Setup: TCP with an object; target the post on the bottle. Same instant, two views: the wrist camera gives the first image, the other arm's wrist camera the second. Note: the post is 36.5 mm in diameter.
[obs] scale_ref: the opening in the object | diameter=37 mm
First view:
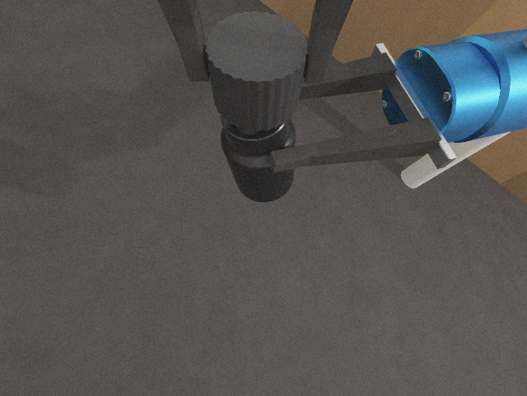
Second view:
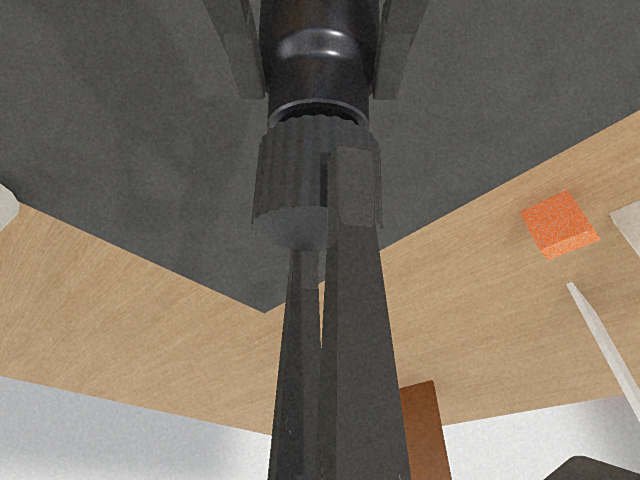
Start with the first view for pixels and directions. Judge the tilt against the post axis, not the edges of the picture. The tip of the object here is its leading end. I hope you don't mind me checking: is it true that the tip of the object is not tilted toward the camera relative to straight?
No

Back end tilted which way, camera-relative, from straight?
Away from the camera.

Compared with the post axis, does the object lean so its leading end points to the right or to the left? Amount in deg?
Left, 7 deg
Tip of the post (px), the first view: (254, 110)
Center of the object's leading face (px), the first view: (256, 97)
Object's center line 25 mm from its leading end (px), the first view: (256, 52)
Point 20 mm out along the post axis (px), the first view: (249, 82)
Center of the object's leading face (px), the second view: (319, 154)
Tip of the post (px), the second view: (318, 131)
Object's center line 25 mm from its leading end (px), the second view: (317, 221)
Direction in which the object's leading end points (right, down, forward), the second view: [0.03, -0.94, 0.33]
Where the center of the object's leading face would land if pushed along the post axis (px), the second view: (320, 128)
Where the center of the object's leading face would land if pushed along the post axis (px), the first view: (258, 110)
